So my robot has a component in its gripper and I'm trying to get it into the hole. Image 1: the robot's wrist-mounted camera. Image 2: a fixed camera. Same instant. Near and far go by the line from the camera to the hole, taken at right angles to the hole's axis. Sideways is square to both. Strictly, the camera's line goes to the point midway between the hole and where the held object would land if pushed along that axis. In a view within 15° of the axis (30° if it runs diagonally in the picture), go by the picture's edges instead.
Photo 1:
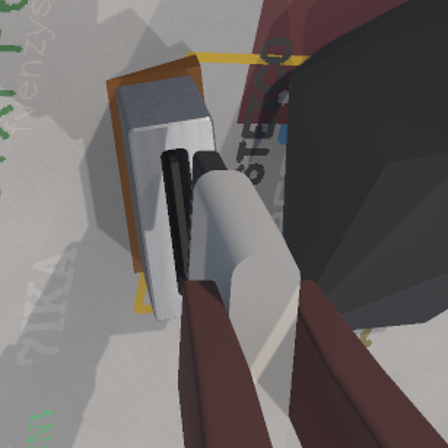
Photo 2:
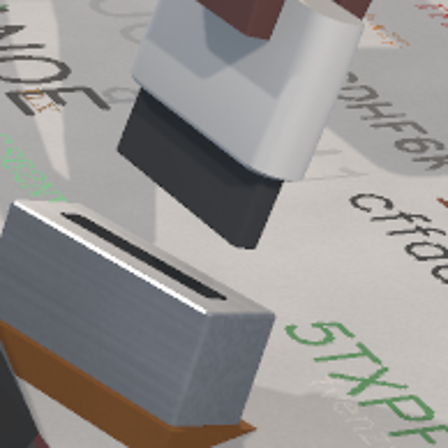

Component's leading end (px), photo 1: (201, 235)
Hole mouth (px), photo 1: (183, 224)
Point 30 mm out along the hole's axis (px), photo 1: (227, 355)
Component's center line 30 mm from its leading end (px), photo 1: (254, 364)
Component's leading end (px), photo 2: (183, 198)
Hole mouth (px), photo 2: (141, 255)
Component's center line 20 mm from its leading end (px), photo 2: (240, 58)
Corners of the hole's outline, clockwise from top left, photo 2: (56, 212), (79, 213), (231, 299), (208, 299)
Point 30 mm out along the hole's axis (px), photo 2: (212, 40)
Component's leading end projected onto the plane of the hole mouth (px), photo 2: (160, 269)
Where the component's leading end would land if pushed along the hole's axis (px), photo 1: (188, 198)
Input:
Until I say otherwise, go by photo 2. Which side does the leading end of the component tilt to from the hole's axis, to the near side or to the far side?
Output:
Far side
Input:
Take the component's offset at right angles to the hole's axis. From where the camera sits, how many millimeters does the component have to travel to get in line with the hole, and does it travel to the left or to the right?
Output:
3 mm, to the left
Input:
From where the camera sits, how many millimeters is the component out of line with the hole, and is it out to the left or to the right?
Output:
3 mm, to the right
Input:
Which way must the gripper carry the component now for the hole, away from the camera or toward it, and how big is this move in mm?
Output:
Away from the camera, 4 mm.
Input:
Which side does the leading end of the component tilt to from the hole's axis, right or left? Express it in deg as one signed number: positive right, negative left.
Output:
-4
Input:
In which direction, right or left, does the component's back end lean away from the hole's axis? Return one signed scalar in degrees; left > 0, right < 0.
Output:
-4
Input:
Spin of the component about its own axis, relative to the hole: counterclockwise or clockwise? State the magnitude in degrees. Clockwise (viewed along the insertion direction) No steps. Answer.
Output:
Clockwise, 10°
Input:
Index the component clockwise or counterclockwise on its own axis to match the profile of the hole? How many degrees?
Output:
Counterclockwise, 10°
